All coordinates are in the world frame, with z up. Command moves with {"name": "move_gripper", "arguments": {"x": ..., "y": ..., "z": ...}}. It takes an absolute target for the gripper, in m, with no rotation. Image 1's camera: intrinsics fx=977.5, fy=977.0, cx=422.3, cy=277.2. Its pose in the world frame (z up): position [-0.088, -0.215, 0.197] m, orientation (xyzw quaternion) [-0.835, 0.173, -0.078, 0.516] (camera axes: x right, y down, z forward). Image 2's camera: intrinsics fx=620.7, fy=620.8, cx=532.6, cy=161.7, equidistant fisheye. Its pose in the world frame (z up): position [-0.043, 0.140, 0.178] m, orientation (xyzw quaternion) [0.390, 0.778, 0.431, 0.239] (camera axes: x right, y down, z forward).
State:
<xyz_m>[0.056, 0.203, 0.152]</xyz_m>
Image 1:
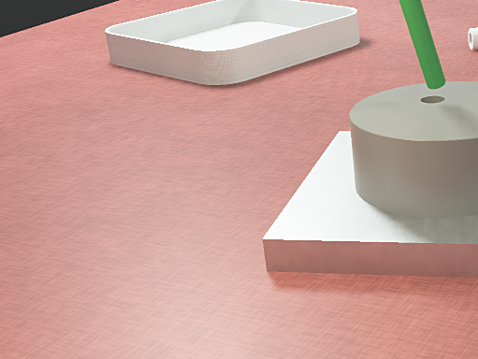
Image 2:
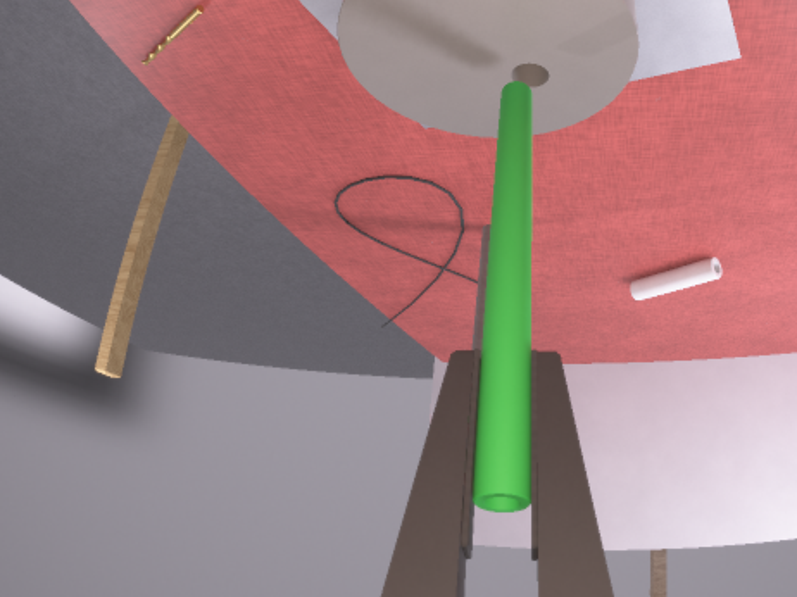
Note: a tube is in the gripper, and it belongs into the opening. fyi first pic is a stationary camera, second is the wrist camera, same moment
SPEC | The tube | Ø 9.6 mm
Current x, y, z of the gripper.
[0.056, 0.203, 0.152]
